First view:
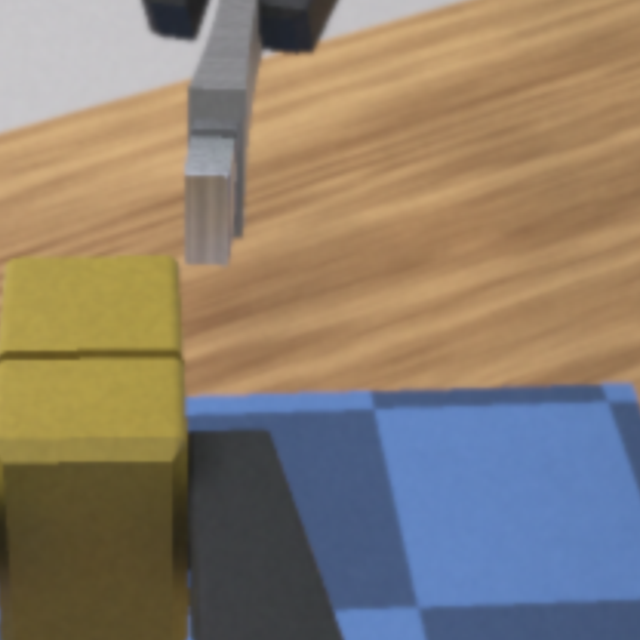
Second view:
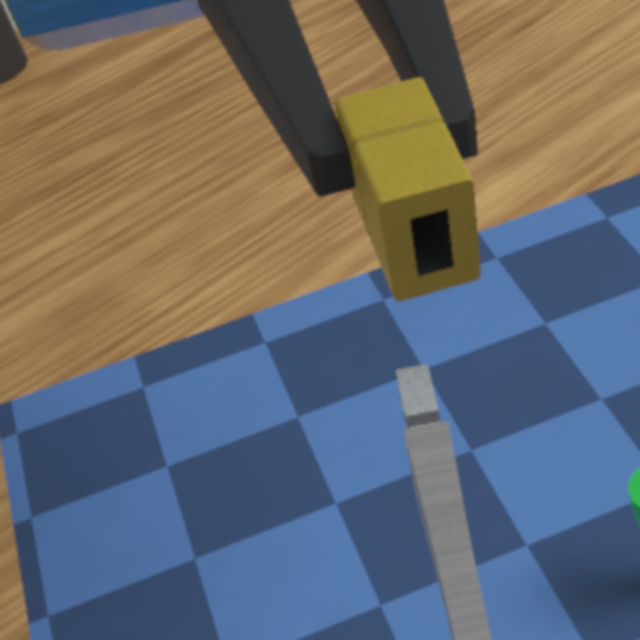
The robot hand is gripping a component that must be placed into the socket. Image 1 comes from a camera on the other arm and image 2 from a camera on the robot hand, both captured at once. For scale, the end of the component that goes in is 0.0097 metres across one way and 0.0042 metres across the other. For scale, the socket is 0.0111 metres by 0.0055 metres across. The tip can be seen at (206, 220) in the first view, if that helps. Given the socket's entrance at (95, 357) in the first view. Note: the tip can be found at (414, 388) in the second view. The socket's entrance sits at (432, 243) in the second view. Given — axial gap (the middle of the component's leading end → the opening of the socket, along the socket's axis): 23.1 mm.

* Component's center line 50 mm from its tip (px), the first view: (241, 19)
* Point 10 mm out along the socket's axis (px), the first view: (96, 289)
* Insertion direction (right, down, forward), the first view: [-0.01, 0.51, -0.86]
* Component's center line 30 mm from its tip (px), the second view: (459, 587)
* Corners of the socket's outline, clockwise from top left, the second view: (409, 219), (447, 208), (453, 266), (418, 276)
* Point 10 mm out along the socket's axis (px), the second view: (454, 292)
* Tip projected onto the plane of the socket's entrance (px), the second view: (367, 267)
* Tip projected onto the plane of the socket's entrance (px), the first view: (217, 367)

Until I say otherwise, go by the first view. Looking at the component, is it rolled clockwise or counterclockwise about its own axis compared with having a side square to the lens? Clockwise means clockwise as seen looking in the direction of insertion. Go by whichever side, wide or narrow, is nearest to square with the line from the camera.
Clockwise

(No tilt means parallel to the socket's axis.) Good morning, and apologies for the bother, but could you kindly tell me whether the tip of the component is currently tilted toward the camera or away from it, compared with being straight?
Toward

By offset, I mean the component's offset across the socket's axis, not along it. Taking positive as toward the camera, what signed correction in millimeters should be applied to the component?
+1 mm

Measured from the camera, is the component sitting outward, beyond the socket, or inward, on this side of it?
Outward

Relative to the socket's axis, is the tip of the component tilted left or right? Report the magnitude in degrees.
Left, 7°

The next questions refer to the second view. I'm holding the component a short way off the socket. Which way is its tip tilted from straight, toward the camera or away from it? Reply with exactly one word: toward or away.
toward

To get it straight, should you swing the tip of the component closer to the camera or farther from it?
farther
